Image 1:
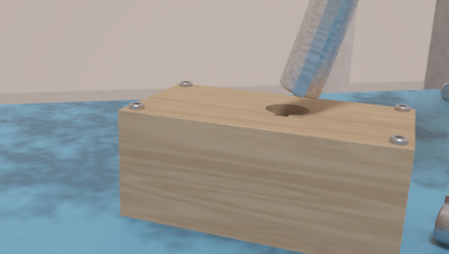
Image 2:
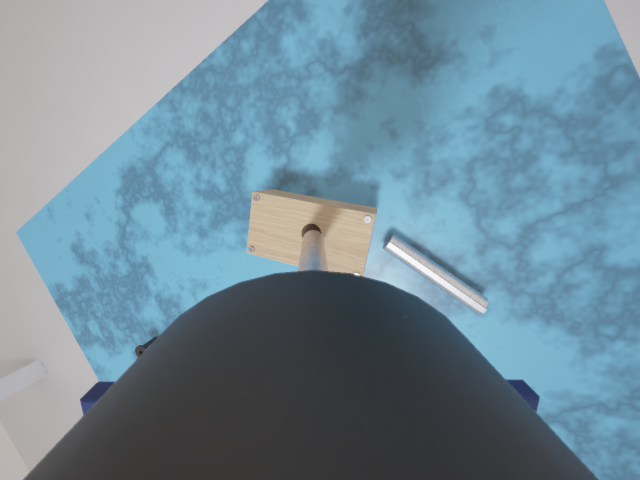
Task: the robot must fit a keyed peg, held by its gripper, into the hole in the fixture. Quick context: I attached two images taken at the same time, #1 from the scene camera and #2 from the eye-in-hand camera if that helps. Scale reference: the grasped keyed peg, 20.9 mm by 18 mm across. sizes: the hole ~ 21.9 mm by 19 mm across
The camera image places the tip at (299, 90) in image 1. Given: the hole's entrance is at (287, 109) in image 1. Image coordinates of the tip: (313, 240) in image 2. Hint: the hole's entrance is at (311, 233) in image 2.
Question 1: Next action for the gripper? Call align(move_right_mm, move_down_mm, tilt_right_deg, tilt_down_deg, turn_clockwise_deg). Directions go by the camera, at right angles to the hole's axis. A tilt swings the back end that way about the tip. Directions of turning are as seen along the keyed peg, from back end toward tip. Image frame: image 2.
align(-4.4, -3.2, -16, -2, 8)
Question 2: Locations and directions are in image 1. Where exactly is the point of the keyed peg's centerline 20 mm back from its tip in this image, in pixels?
(316, 45)
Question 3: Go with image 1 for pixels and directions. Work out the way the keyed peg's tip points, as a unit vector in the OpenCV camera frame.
[-0.31, 0.89, 0.35]
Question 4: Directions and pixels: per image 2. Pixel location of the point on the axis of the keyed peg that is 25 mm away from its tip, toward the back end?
(313, 248)
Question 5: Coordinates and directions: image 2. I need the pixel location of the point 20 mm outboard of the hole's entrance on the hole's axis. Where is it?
(304, 238)
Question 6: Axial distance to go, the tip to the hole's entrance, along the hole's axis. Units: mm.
9.3 mm
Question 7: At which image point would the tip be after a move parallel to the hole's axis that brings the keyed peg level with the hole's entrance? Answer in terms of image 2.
(316, 237)
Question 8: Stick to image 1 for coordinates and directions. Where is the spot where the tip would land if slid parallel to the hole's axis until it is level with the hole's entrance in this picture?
(297, 112)
